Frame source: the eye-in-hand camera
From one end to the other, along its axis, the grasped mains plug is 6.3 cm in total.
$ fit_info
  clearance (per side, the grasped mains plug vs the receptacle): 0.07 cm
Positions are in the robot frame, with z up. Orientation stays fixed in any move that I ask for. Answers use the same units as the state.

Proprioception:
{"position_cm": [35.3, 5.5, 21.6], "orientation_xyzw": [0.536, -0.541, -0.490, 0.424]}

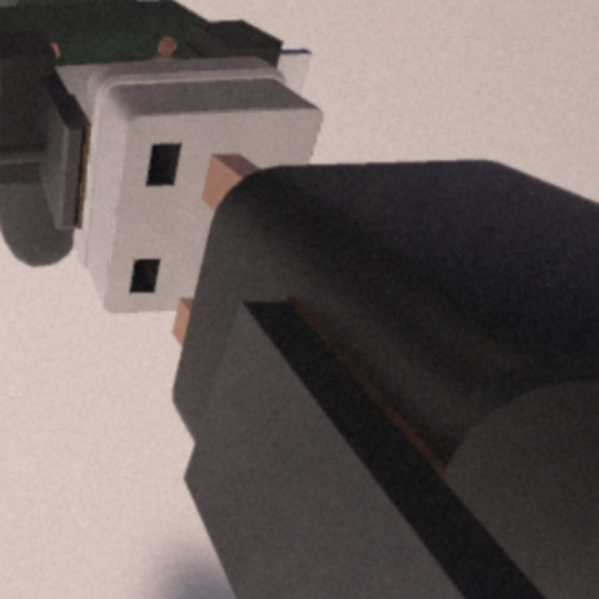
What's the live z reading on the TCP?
21.6 cm
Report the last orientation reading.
[0.536, -0.541, -0.490, 0.424]
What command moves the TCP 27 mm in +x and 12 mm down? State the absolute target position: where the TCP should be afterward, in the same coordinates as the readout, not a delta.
[38.0, 5.5, 20.4]
